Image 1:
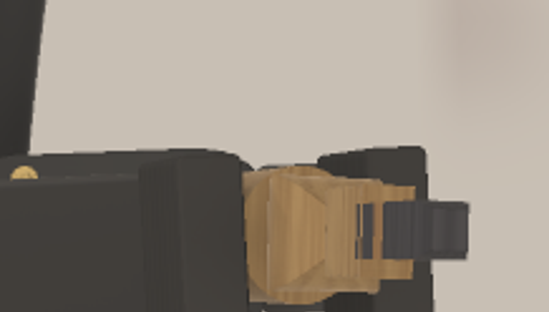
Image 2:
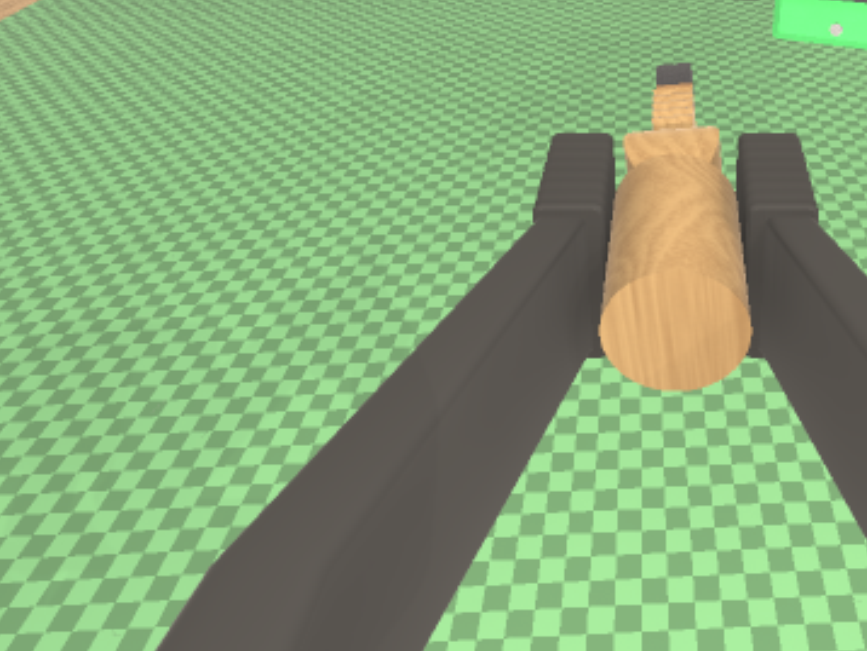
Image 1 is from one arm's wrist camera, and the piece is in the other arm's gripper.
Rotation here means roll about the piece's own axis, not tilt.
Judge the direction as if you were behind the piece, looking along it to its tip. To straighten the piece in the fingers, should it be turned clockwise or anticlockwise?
clockwise
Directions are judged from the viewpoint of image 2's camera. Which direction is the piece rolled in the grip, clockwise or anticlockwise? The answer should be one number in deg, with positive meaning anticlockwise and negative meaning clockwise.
5.1
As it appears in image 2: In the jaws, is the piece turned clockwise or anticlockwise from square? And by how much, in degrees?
anticlockwise, 5.1°
